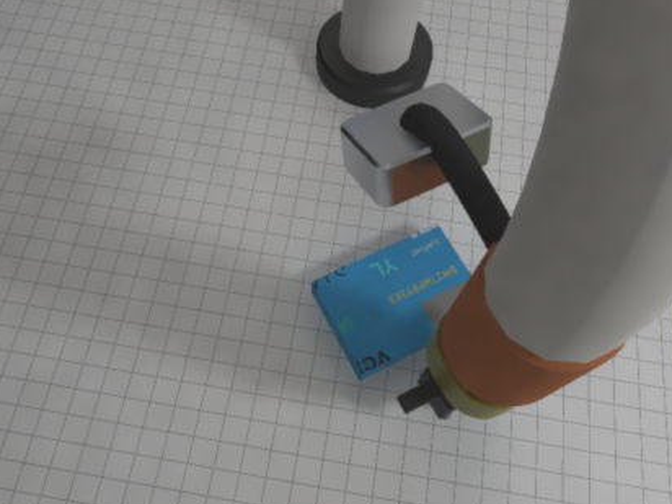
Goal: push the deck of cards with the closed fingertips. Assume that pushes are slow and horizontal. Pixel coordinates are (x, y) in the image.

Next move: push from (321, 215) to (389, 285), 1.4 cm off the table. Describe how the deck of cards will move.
It slides along with almost no turn.
